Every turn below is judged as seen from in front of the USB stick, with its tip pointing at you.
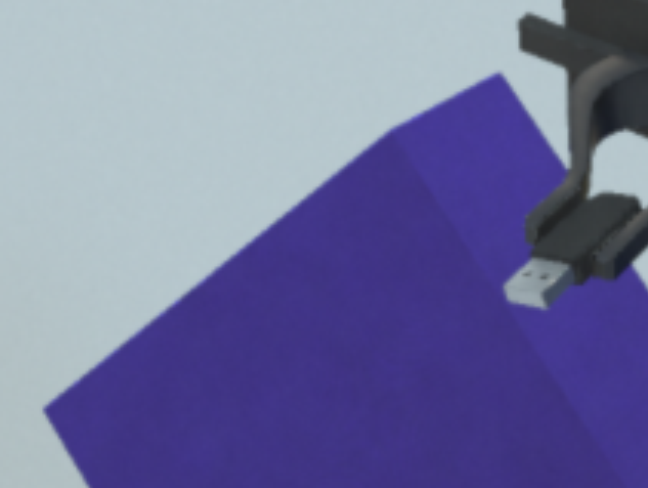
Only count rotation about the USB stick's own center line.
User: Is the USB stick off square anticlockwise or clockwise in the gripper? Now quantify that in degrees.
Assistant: 18 deg anticlockwise
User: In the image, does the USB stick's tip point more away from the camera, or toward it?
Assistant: Toward
